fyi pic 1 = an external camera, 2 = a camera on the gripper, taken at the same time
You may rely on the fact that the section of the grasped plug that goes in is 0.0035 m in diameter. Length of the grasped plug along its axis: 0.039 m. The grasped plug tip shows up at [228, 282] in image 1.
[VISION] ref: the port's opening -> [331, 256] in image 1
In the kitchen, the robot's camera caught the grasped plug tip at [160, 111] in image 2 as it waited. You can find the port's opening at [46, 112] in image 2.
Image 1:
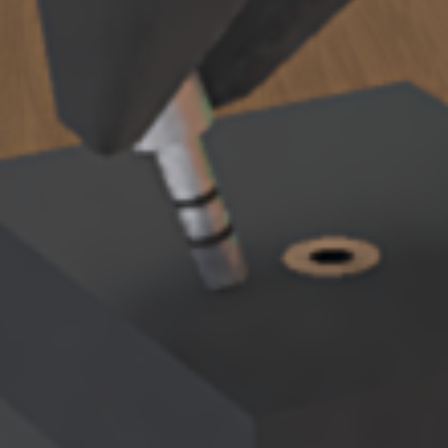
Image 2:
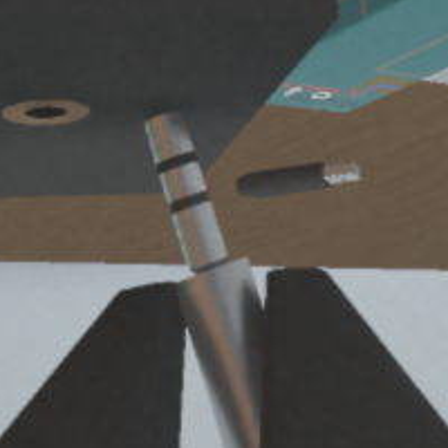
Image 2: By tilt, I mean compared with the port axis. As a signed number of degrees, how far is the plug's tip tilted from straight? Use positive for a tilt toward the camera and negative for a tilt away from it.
+7°
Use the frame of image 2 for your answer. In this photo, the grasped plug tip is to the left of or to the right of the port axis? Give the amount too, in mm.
Right, 10.0 mm
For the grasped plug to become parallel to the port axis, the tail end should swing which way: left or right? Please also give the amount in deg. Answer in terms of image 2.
Left, 15°
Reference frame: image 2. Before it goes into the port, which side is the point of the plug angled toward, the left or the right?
It's angled toward the left.
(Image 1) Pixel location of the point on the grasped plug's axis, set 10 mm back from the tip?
[188, 173]
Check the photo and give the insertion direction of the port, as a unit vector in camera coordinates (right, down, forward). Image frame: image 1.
[-0.05, 0.94, 0.33]
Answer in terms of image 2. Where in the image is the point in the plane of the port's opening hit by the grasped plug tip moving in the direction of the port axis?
[160, 106]
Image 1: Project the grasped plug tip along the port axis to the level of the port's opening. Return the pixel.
[228, 288]
